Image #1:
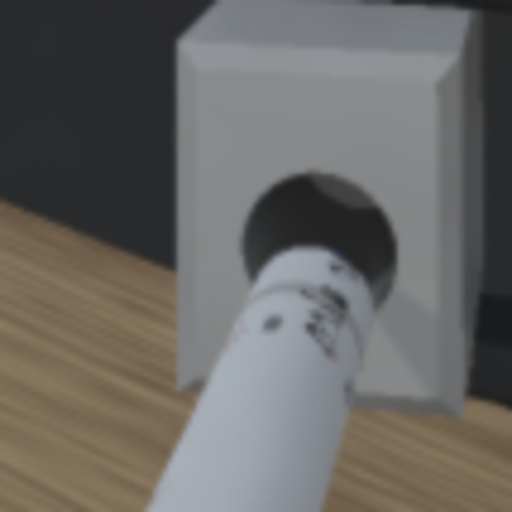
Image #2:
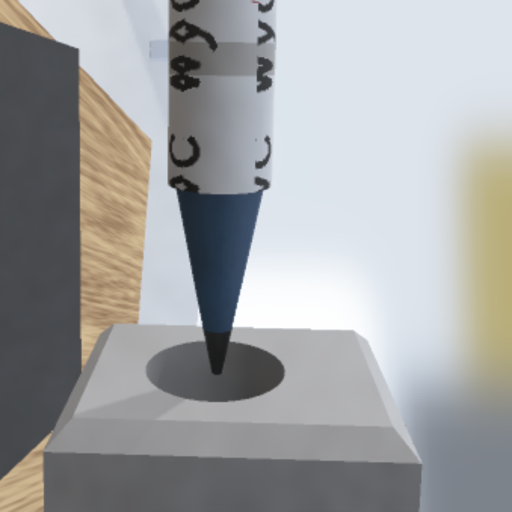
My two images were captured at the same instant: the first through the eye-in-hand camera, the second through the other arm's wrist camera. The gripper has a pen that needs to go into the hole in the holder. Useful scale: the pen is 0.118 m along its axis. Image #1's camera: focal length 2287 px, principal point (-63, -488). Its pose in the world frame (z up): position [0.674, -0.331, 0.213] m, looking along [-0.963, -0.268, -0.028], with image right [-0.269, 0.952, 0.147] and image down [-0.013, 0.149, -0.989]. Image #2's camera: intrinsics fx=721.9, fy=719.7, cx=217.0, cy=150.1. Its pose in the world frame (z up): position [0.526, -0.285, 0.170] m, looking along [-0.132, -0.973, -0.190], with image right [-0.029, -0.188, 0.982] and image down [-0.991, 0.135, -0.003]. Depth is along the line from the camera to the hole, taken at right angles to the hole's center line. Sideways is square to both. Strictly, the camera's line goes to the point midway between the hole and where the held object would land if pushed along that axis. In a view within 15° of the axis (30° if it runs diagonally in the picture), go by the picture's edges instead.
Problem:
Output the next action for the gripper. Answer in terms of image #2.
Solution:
It's lined up and straight, so guide it straight in.
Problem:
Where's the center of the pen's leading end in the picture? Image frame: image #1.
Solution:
(334, 251)
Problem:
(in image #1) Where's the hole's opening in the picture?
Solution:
(319, 251)
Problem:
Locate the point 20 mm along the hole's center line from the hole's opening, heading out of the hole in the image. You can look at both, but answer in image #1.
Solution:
(289, 327)
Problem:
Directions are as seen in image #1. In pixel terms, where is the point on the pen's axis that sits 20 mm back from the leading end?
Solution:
(305, 327)
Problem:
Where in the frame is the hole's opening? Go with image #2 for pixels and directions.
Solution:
(215, 368)
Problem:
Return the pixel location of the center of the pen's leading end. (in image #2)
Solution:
(216, 372)
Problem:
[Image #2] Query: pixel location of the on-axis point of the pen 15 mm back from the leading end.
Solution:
(219, 193)
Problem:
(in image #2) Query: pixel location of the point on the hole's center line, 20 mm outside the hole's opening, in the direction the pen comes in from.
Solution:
(219, 131)
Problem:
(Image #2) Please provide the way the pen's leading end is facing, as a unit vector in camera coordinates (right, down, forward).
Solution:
[-0.02, 0.99, 0.14]
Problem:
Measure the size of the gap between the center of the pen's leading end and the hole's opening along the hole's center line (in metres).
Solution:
0.0001
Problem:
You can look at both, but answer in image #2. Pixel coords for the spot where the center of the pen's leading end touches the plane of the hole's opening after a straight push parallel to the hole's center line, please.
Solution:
(216, 374)
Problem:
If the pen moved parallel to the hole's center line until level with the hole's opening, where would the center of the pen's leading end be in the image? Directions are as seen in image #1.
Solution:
(334, 250)
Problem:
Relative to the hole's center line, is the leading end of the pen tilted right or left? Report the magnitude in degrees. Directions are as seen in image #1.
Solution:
0°
